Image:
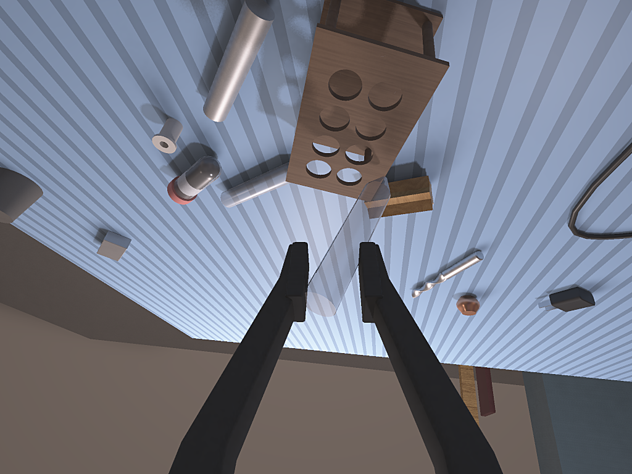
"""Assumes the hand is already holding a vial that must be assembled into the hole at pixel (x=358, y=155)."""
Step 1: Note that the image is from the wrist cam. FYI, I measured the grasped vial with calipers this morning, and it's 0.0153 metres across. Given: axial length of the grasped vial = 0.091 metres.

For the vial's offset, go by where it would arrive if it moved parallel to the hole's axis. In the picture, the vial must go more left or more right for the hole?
More left
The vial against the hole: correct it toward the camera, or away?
toward the camera
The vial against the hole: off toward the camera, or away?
away
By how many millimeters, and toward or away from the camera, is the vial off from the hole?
9.7 mm away from the camera.
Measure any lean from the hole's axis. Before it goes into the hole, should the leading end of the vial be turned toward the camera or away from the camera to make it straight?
toward
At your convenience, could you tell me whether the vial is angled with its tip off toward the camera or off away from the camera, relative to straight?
Away
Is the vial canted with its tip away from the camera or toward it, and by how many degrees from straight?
Tip away from the camera, 13°
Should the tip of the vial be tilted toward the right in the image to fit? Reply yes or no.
no
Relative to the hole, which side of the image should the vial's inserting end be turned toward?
Left
